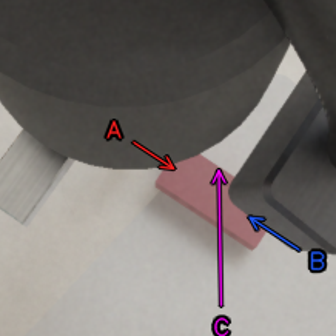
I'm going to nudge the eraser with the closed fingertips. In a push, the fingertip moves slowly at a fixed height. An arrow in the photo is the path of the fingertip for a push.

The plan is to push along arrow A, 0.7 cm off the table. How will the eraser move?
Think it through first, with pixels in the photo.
The push goes from (133, 142) to (173, 168).
In the photo, it goes mostly right.
The center of mass is at (217, 197).
The push's line passes through the center of mass.
Pushing right, through the center of mass, slides it with almost no turn.
Answer: It slides along with almost no turn.
